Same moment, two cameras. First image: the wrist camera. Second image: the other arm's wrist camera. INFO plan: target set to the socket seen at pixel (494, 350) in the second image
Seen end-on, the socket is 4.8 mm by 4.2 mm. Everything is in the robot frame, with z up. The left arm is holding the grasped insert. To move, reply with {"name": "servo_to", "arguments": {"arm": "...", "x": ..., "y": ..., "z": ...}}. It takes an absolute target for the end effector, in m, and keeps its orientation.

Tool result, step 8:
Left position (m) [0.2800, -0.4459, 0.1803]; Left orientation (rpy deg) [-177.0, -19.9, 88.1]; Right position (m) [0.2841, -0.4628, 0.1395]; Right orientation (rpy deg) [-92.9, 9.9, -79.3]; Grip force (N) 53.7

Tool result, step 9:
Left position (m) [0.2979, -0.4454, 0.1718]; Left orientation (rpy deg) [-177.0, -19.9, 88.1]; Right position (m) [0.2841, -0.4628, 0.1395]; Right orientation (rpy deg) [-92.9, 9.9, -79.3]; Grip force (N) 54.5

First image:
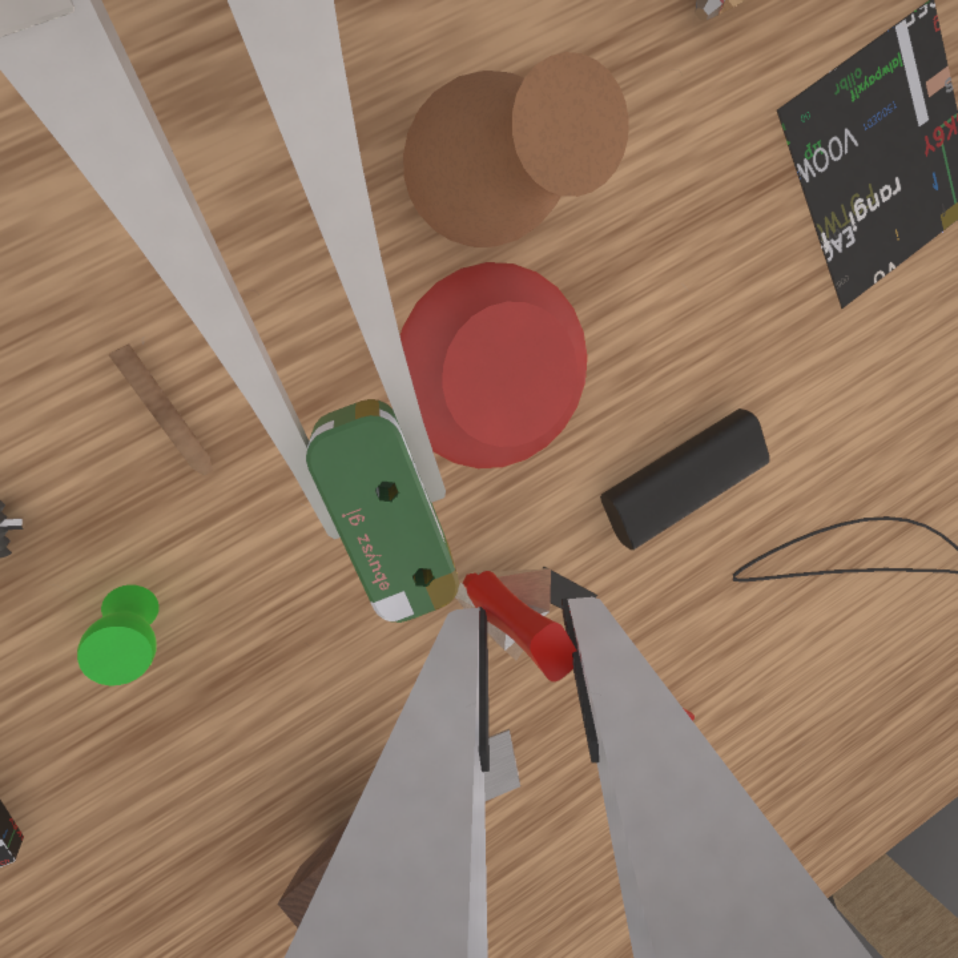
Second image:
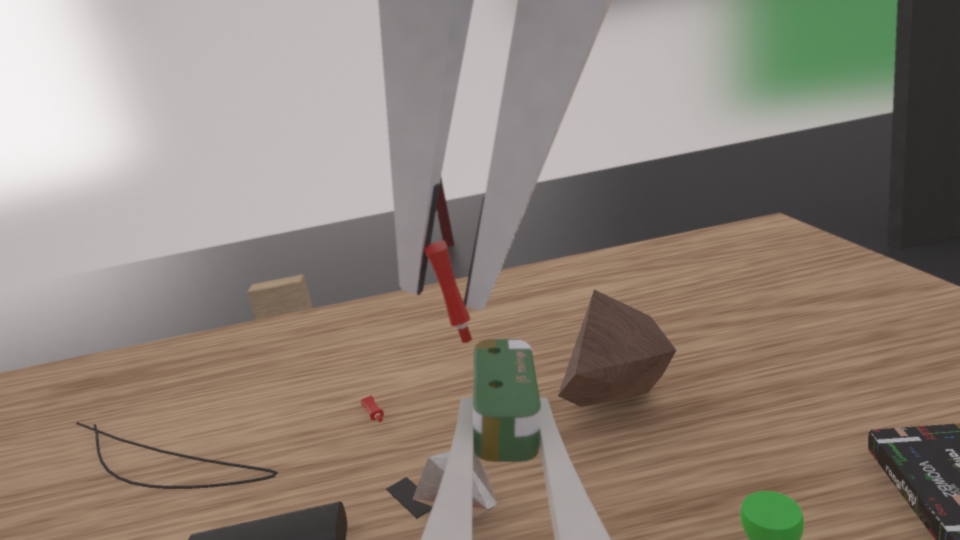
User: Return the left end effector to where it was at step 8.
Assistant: {"name": "servo_to", "arguments": {"arm": "left", "x": 0.2800, "y": -0.4459, "z": 0.1803}}
